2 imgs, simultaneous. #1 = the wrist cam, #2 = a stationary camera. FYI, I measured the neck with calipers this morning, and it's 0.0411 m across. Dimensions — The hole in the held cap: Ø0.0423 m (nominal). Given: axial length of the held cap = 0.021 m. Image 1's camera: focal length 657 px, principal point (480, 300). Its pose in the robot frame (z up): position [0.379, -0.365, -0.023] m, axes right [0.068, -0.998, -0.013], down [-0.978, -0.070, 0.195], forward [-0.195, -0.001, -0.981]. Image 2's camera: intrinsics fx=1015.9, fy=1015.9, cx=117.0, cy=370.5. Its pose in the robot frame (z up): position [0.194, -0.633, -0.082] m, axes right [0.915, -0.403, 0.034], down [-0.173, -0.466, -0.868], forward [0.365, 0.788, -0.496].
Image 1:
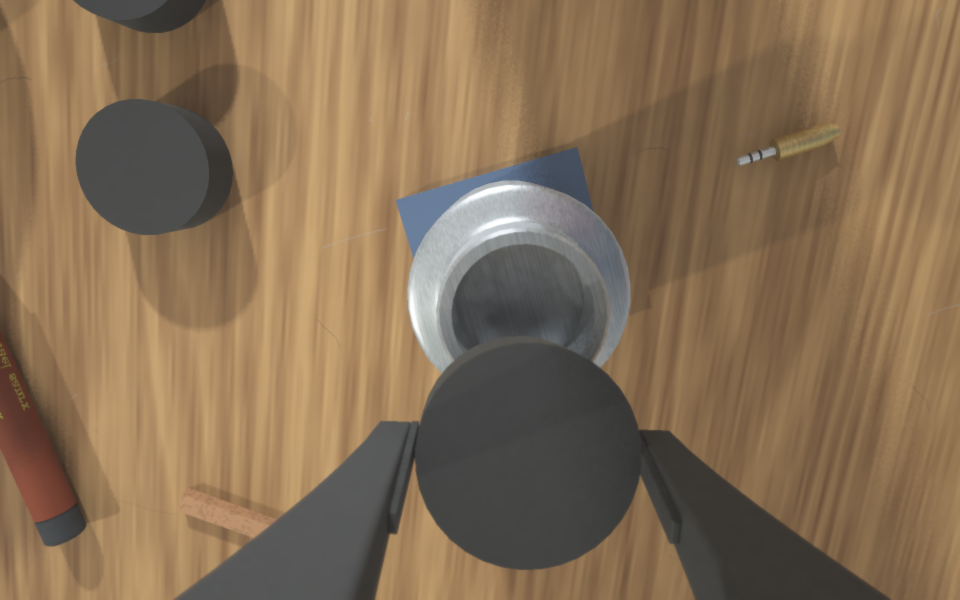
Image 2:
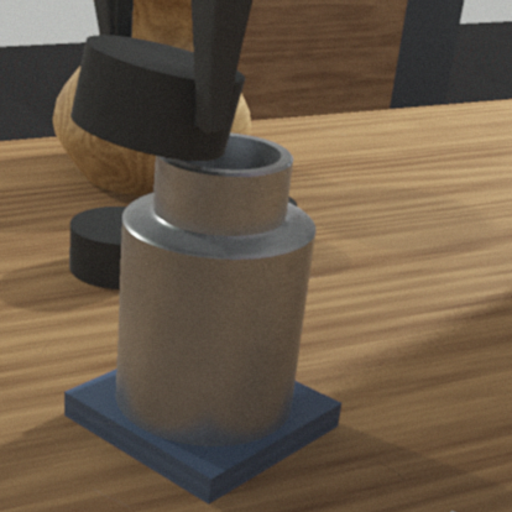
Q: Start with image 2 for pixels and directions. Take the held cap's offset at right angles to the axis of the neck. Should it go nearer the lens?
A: No

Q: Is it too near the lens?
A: Yes

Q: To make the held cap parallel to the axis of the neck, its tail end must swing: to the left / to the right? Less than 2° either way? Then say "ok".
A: left

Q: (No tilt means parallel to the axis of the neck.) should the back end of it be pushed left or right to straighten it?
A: left

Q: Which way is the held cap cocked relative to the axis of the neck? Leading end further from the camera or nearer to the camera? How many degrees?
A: 3° nearer

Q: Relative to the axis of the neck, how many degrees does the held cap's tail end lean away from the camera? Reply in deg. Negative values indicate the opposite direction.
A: 3
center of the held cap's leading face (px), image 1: (518, 433)
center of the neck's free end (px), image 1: (523, 315)
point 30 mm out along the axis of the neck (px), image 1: (531, 349)
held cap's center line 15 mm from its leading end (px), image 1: (525, 449)
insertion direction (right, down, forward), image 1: [0.01, -0.19, 0.98]
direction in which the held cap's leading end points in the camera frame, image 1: [-0.04, -0.01, 1.00]
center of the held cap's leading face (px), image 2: (147, 133)
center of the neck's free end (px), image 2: (224, 151)
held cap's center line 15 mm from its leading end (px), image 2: (160, 81)
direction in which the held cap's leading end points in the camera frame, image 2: [-0.22, 0.87, 0.45]
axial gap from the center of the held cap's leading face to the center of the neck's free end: 8.0 mm
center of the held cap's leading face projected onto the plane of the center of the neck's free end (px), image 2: (146, 160)
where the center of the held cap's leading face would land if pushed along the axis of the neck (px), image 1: (516, 420)

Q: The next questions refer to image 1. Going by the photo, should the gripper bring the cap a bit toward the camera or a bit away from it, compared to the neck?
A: A bit toward the camera, 25.7 mm.

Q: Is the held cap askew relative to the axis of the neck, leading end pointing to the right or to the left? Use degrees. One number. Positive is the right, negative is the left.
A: -5

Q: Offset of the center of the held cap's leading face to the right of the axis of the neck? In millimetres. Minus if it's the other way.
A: -5.4

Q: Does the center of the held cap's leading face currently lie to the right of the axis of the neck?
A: no
